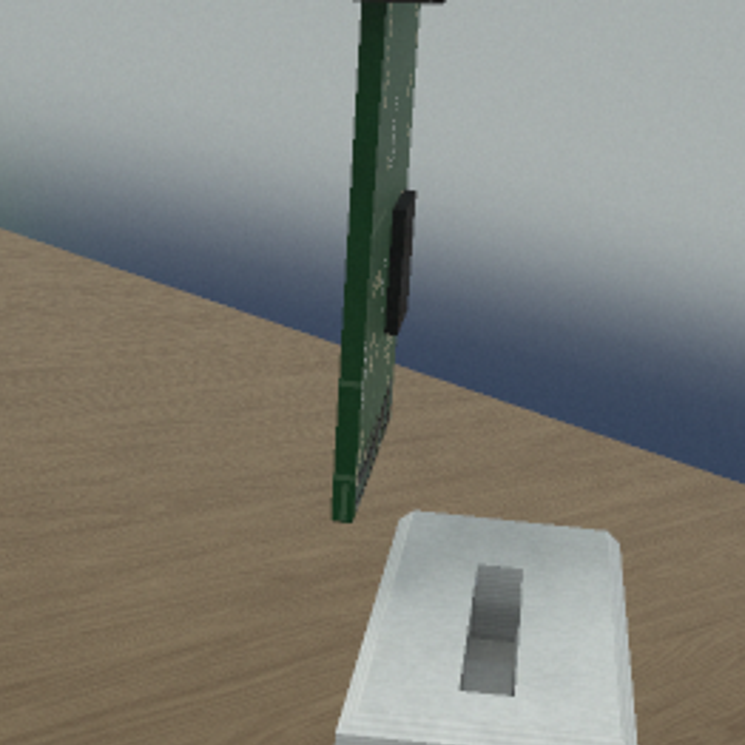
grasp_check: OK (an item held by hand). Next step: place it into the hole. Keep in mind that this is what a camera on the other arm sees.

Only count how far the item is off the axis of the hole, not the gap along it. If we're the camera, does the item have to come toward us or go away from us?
toward us
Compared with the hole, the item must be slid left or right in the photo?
Right
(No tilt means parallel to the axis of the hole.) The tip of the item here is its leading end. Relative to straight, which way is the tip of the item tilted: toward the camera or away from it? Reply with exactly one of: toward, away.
away
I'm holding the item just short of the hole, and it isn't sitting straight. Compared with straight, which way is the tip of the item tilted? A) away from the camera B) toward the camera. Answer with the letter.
A
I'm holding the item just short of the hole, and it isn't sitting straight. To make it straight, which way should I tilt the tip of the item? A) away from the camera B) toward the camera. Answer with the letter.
B
